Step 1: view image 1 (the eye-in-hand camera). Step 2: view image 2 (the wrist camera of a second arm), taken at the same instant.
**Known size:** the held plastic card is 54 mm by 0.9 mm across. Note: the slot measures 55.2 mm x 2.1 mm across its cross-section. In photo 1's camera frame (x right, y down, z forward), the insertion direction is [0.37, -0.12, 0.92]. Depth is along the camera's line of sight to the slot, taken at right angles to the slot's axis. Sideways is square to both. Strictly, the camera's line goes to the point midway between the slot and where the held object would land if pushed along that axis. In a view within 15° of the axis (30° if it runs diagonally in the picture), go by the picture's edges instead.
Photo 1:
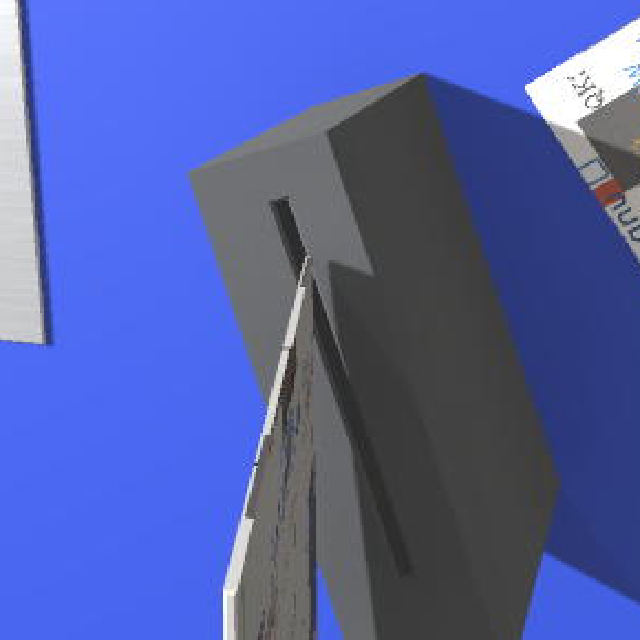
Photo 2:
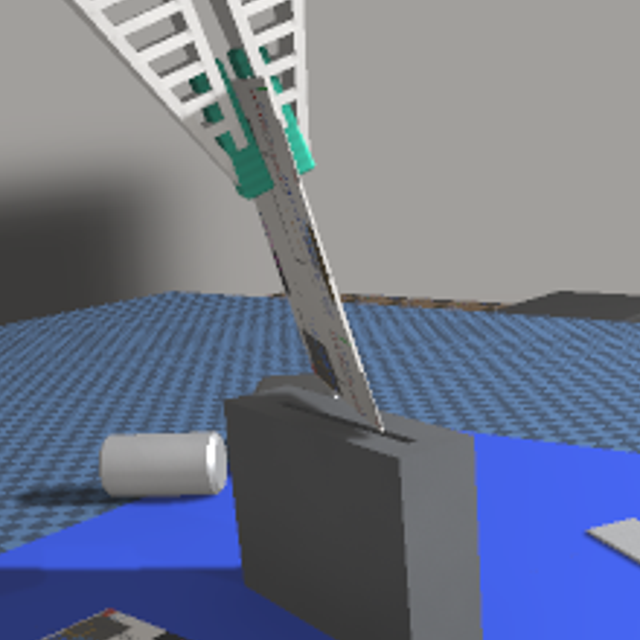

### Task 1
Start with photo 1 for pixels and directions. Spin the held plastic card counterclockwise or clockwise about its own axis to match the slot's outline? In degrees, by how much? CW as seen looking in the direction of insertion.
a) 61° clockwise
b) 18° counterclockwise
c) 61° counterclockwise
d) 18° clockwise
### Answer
b

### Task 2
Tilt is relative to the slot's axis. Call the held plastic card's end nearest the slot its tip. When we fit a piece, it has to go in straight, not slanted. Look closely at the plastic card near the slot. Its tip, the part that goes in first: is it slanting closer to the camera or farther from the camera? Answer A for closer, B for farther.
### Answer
B

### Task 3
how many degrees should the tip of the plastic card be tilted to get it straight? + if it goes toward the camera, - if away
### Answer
+12°

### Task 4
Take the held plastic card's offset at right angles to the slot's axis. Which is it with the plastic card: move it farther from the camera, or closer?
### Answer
Move it closer to the camera, 8.4 mm.

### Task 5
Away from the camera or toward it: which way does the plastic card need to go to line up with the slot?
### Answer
toward

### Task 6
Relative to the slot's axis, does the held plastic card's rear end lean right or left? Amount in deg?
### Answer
Right, 11°

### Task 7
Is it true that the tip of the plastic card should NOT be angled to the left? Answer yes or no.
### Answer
yes
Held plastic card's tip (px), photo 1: (311, 446)
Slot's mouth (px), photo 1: (342, 389)
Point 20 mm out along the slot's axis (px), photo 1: (294, 454)
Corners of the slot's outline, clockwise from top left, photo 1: (274, 206), (287, 202), (411, 573), (397, 574)
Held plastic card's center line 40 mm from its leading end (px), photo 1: (290, 604)
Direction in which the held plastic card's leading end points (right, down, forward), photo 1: [0.10, -0.06, 0.99]
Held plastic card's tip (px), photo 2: (346, 400)
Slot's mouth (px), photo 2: (341, 420)
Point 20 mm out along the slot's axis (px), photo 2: (336, 342)
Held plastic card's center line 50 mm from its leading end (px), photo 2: (284, 219)
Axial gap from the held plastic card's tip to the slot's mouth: 3.0 mm
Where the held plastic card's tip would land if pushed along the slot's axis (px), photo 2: (347, 411)
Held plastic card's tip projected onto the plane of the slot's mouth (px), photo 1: (318, 436)

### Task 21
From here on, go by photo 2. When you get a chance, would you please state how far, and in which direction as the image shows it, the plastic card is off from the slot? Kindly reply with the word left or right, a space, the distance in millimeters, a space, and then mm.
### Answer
right 1.5 mm

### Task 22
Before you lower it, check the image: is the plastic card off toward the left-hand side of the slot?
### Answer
No
